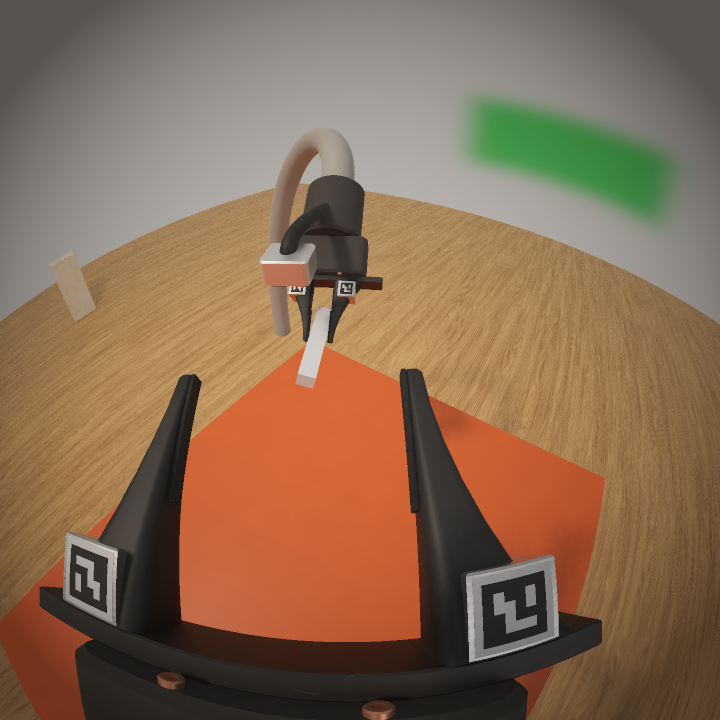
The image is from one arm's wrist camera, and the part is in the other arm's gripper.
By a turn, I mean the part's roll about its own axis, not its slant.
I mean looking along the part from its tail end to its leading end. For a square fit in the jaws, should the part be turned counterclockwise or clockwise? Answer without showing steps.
Clockwise
